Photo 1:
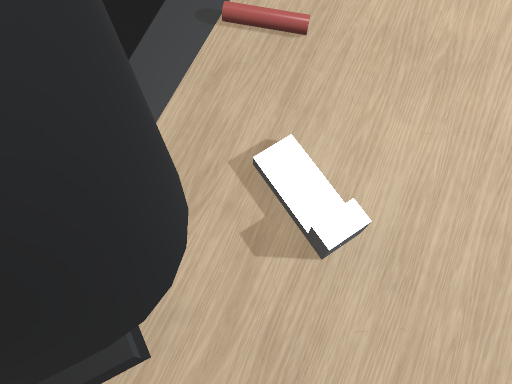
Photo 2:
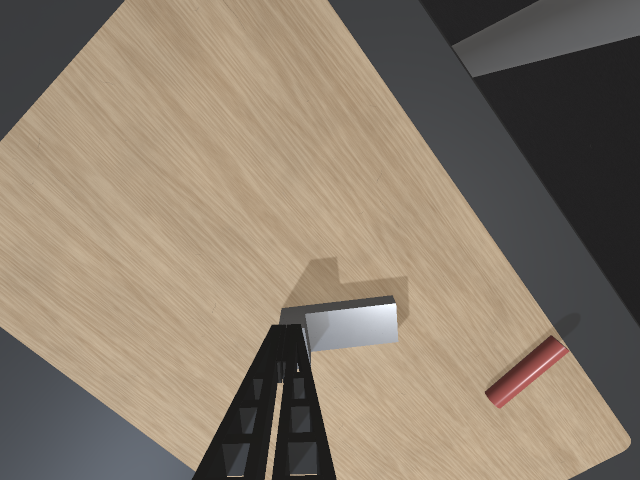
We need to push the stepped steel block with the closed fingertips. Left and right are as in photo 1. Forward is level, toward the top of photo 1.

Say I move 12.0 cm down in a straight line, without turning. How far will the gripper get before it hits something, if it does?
All the way
